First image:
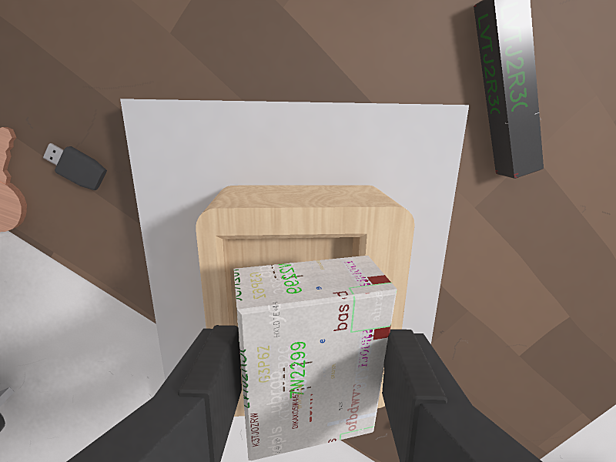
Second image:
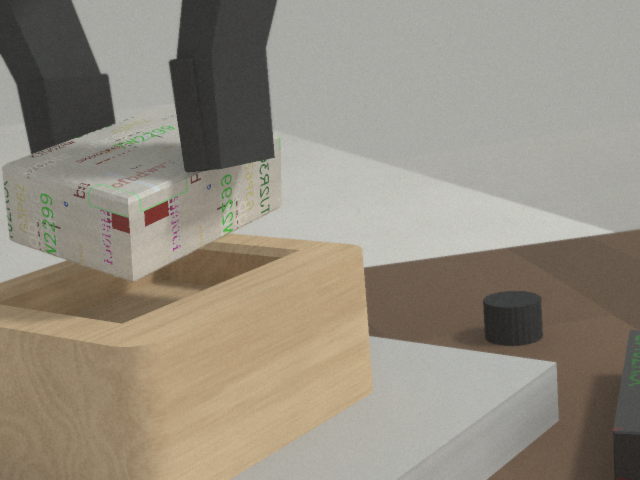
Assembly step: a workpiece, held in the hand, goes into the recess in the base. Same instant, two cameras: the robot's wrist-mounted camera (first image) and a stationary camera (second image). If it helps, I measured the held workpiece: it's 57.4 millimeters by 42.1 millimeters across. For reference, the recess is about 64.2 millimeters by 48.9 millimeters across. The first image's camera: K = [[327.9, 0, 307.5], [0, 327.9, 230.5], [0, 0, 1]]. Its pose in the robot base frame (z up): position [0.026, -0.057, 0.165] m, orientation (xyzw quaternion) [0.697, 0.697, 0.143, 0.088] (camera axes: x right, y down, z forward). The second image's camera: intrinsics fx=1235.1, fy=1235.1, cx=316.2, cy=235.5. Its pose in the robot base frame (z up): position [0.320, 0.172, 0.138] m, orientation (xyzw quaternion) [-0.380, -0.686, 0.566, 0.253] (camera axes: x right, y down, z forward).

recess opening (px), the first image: (292, 318)
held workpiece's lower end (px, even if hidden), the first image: (301, 333)
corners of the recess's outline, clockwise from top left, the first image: (221, 241), (361, 238), (351, 382), (232, 388)
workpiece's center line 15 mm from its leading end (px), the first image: (312, 366)
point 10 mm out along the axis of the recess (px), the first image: (293, 335)
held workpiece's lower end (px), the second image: (150, 225)
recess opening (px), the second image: (141, 274)
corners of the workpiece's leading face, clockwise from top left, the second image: (15, 242), (164, 178), (276, 209), (133, 282)
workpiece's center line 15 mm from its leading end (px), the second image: (146, 171)
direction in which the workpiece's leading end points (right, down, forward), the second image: [0.00, 0.92, 0.40]
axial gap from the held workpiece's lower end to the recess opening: 12.7 mm
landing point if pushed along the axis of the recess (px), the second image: (155, 272)
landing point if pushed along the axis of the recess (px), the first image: (299, 312)
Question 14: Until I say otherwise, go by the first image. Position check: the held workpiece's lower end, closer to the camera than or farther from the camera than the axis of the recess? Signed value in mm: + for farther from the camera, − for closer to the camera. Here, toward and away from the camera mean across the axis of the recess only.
-2.4
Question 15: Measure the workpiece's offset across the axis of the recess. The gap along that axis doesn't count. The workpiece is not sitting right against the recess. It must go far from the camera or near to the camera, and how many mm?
Far from the camera, by 2.4 mm.
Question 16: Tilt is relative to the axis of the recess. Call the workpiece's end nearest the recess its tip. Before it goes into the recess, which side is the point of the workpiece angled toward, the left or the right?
It's angled toward the left.
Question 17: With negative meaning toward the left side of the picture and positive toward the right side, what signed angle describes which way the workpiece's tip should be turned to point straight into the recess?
+9°
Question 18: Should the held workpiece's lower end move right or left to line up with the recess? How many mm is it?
2.8 mm left
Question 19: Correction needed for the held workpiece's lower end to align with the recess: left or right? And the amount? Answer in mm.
2.8 mm left
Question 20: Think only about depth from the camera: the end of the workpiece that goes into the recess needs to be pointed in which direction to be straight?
Away from the camera
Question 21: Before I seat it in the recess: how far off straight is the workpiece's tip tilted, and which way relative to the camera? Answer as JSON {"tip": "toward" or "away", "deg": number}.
{"tip": "toward", "deg": 6}
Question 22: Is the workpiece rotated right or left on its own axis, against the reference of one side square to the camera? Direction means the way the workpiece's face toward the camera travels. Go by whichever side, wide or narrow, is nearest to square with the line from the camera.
right
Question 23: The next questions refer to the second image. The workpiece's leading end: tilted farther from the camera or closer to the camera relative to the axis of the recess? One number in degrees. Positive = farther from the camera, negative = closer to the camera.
11
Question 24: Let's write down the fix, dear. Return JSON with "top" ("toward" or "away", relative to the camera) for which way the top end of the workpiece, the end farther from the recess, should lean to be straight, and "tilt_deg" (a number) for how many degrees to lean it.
{"top": "away", "tilt_deg": 11}
